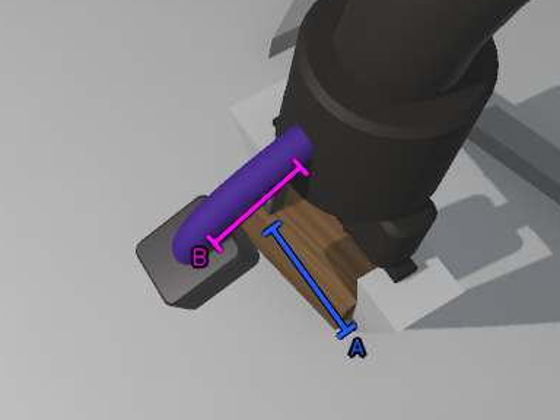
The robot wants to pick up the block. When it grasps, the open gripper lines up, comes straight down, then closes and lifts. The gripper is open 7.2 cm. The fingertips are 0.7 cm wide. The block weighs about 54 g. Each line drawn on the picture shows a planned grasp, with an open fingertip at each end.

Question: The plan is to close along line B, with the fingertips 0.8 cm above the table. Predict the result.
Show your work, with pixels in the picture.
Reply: Open fingertips: (214, 243) and (300, 166)
Way in: clear.
The fingers overlap it by 2.1 cm from their tips.
Width at the pads: 3.6 cm
Once gripped, the pads press on it head-on.
Weight: about 54 g
Center of mass: (309, 246), 4.1 cm horizontally from the middle of where it's gripped
The pads can hold that.
Answer: It's held firmly, and lifts cleanly.
